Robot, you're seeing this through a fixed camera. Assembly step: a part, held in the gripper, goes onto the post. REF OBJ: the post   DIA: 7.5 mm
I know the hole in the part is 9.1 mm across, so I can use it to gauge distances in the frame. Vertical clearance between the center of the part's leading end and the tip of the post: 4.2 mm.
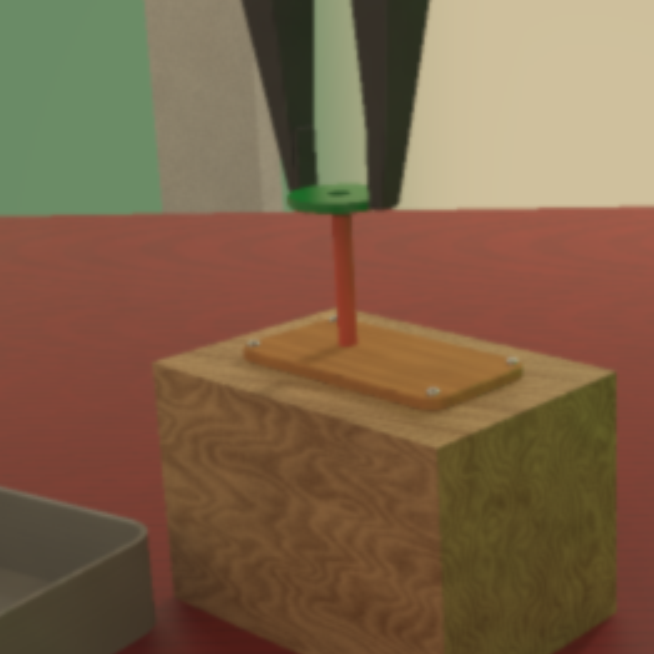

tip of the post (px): (341, 214)
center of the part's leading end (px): (339, 204)
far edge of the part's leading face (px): (339, 194)
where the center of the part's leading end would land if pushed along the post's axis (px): (340, 214)
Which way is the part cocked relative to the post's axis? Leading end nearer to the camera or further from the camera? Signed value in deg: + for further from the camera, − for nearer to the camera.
0
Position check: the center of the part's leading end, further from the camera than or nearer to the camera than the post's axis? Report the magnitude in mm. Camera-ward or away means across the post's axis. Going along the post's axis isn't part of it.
Hard to tell from this view: somewhere between 16.0 mm nearer and 4.0 mm further. I'd look again from closer, or from another side.
